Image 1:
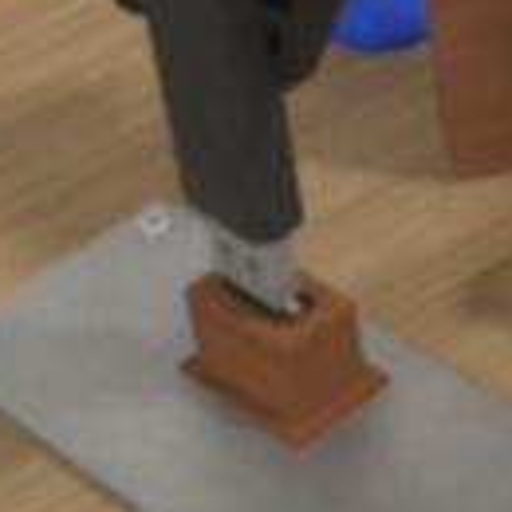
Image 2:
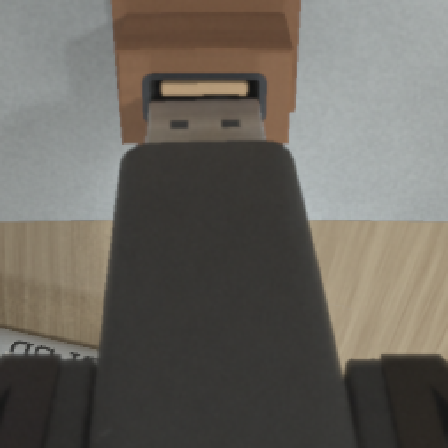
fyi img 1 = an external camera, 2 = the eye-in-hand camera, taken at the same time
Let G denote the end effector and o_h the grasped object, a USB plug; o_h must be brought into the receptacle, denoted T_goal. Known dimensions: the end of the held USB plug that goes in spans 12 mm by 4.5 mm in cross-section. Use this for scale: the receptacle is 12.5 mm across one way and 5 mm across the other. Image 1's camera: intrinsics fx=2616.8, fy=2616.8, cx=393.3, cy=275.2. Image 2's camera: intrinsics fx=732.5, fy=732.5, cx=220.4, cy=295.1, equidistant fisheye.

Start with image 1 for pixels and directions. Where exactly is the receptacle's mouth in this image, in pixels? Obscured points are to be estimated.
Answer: (267, 292)

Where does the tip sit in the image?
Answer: (258, 281)

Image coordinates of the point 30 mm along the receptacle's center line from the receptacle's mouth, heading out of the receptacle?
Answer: (230, 101)

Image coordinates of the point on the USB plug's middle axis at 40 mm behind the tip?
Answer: (208, 28)

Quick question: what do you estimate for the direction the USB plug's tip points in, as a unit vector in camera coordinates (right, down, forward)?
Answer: [0.11, 0.74, 0.66]

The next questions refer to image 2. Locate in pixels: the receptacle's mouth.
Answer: (204, 99)

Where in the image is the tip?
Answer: (204, 117)

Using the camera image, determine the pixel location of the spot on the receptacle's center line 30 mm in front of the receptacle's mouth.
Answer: (197, 261)

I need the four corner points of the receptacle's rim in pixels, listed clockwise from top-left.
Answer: (148, 79), (259, 79), (258, 118), (150, 118)

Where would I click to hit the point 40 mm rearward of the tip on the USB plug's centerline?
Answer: (219, 399)

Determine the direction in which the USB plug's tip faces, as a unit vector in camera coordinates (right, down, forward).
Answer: [-0.04, -0.67, 0.74]

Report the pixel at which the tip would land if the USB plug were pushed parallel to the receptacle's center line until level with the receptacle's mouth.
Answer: (204, 106)

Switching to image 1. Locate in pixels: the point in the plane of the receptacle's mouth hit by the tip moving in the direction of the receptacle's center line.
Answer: (261, 296)

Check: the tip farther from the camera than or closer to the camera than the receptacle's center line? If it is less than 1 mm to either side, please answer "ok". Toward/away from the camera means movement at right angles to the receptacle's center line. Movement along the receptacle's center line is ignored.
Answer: ok

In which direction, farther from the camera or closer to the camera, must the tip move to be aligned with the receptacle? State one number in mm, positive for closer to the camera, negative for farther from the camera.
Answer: -0.6

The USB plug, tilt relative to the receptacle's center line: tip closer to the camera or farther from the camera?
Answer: farther

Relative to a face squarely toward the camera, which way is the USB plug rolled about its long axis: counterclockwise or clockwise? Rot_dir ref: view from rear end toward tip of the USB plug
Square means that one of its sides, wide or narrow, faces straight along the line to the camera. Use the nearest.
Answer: counterclockwise

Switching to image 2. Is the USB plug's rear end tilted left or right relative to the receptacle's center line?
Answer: right

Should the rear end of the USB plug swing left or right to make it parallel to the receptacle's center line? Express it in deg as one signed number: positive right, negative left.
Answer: -3
